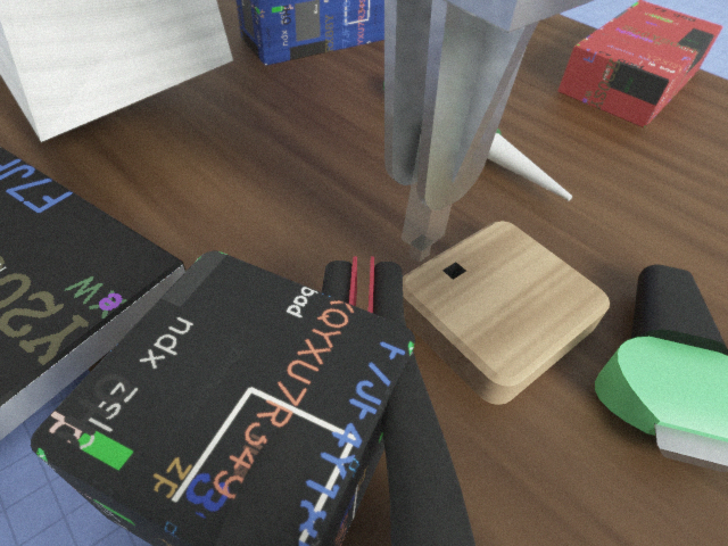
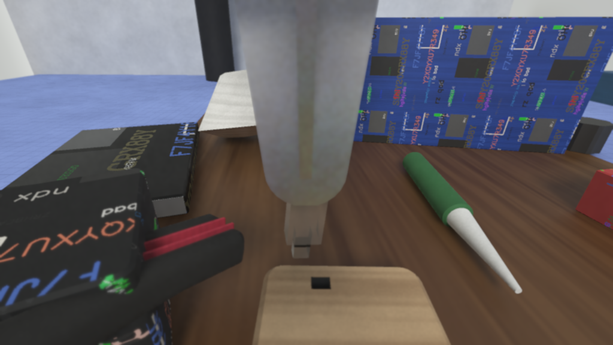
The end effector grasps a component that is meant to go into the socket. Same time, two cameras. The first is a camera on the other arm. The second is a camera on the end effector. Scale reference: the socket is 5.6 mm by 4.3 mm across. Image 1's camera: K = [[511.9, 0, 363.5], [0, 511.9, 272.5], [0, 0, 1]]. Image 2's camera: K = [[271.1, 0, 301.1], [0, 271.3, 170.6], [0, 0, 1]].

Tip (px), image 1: [418, 255]
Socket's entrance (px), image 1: [454, 270]
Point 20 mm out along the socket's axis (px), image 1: [469, 218]
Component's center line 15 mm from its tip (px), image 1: [428, 212]
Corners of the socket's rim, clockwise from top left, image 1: [442, 270], [455, 261], [466, 270], [452, 279]
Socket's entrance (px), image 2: [320, 282]
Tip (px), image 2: [299, 254]
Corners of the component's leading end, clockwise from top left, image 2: [291, 250], [306, 250], [308, 258], [292, 258]
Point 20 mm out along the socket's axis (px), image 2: [323, 227]
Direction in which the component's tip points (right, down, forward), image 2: [-0.10, 0.91, 0.40]
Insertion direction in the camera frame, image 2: [-0.01, 0.89, 0.45]
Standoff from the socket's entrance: 3 mm
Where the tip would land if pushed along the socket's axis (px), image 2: [299, 260]
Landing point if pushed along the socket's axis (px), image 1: [417, 261]
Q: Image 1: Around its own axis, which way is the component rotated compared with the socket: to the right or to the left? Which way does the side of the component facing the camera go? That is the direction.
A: Right
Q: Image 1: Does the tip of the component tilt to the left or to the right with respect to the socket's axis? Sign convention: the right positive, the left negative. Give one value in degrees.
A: -1
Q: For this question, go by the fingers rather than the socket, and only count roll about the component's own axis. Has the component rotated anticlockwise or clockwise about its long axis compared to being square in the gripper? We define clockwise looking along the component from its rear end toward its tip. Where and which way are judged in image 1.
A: Anticlockwise
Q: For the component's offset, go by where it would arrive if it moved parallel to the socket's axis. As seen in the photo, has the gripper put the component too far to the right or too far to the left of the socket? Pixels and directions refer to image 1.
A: It has put it too far to the left.
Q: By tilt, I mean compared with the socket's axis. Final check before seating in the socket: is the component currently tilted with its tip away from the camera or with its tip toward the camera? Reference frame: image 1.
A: It is tilted with its tip 6° toward the camera.
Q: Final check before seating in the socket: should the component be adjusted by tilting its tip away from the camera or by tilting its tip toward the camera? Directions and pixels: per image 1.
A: It should be adjusted by tilting its tip 6° away from the camera.
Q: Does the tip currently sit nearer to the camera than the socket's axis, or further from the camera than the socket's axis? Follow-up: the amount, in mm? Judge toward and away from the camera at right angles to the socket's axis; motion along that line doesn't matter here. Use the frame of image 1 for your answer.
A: 0 mm
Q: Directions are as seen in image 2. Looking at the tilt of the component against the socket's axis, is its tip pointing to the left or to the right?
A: Left
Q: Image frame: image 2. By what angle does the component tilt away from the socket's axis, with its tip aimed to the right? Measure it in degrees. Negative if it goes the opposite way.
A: -5
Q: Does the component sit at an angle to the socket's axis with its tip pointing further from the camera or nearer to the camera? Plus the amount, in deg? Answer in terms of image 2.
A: Nearer, 3°
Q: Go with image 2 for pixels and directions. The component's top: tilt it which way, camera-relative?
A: Toward the camera.
